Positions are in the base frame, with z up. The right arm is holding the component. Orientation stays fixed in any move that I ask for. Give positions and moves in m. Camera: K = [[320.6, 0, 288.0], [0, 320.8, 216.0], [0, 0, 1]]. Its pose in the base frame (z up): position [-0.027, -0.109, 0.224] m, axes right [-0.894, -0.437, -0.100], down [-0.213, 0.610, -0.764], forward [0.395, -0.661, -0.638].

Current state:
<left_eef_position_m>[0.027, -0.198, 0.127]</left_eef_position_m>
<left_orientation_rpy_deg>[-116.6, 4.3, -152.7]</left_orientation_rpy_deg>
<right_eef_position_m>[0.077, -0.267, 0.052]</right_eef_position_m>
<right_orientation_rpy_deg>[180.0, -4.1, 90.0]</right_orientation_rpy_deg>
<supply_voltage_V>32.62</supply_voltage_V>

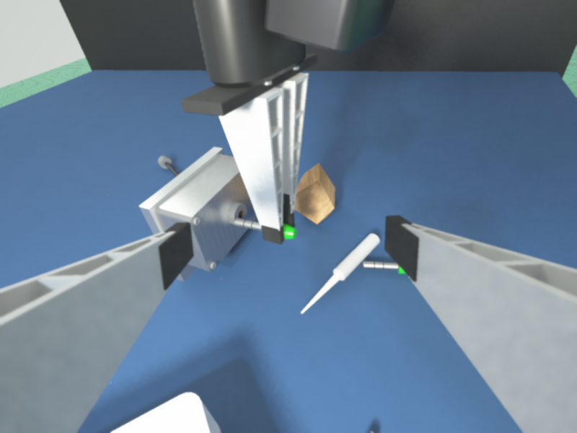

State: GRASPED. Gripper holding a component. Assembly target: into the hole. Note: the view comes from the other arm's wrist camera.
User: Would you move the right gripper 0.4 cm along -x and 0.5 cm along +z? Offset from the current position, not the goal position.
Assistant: [-0.004, 0.000, 0.005]
